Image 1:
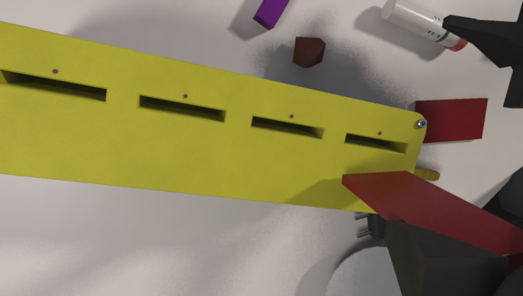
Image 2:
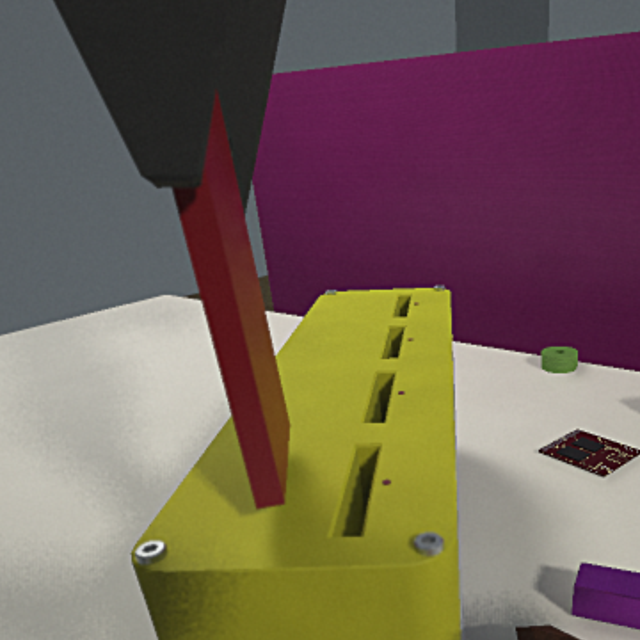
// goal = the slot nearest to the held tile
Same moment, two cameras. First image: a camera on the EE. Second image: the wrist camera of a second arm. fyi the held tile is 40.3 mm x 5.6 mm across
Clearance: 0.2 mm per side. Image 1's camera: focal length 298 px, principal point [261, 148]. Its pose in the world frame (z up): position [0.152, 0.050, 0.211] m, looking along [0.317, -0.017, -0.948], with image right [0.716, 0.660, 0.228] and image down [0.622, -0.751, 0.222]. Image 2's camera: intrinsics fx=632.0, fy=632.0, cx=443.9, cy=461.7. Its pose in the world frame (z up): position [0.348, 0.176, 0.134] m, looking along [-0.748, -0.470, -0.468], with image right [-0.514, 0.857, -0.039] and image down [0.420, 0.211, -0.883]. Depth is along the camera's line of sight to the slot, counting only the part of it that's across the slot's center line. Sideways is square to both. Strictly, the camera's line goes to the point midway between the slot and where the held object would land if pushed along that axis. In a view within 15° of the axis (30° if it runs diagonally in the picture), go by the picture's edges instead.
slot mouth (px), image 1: [376, 144]
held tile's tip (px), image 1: [374, 176]
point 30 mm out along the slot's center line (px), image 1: [414, 157]
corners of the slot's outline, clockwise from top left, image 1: [347, 133], [407, 144], [404, 154], [344, 143]
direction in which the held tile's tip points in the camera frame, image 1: [-0.21, -0.27, 0.94]
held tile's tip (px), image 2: [275, 462]
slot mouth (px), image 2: [358, 484]
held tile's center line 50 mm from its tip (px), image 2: [219, 226]
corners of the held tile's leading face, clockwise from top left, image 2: [268, 429], [290, 425], [285, 505], [256, 510]
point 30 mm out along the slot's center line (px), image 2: [343, 357]
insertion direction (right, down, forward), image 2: [0.04, 0.88, 0.47]
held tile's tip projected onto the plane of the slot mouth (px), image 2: [280, 486]
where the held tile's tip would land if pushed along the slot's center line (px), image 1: [368, 173]
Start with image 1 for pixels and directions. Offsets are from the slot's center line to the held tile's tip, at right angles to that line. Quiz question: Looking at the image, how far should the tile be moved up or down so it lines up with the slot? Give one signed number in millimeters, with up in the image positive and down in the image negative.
+17.6 mm
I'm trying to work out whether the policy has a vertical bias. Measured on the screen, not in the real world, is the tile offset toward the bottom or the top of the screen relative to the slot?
Bottom
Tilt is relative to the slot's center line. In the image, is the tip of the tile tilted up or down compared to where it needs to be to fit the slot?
up
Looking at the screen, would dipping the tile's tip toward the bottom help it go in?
Yes
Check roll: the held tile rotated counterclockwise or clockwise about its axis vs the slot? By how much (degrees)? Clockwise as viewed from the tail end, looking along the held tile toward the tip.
counterclockwise, 11°
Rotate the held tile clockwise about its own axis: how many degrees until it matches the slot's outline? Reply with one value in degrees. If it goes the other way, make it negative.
11
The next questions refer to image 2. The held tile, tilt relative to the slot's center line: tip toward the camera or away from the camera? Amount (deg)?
toward, 1°
